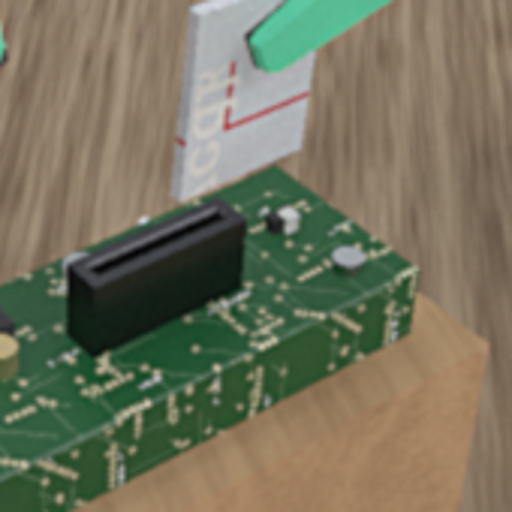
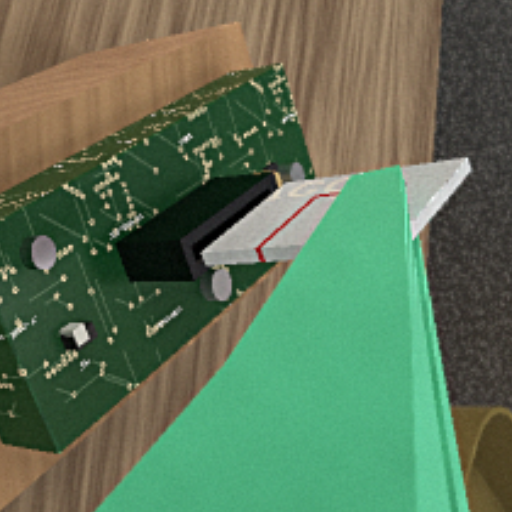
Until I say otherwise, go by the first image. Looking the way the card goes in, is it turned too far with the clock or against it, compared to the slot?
Against it
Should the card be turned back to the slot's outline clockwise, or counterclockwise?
clockwise
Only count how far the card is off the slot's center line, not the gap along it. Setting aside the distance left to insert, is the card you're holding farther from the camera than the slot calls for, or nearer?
Farther
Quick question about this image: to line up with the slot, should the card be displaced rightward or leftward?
It should be displaced leftward.
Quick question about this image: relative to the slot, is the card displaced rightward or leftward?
It's displaced rightward.
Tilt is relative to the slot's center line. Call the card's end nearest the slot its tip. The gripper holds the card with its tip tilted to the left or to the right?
The tip is tilted to the left.
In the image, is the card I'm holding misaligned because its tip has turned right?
No
